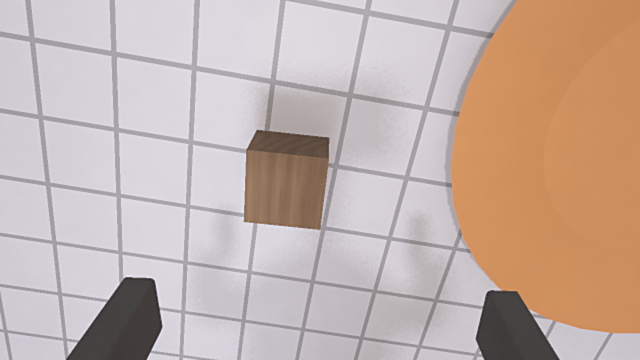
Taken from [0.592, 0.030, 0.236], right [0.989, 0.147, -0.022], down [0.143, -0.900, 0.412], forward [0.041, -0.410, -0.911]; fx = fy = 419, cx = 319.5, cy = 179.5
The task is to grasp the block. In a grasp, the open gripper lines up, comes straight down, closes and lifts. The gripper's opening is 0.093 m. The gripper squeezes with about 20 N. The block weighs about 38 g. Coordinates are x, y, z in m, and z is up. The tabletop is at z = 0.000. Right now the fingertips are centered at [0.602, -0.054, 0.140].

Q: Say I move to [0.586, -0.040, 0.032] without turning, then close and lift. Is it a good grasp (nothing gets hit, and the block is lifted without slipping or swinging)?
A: No
